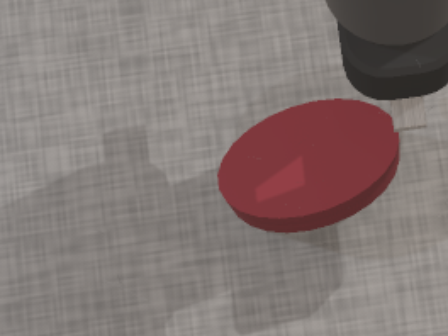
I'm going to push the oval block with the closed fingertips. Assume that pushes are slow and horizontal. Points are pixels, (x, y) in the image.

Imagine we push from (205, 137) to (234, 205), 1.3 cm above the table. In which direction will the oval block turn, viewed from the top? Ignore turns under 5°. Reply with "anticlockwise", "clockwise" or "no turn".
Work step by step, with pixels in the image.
In the image, it goes mostly down.
The center of mass is at (311, 167).
The push's line passes left of the center of mass.
Pushing down, left of the center of mass, turns it counterclockwise.
Answer: anticlockwise
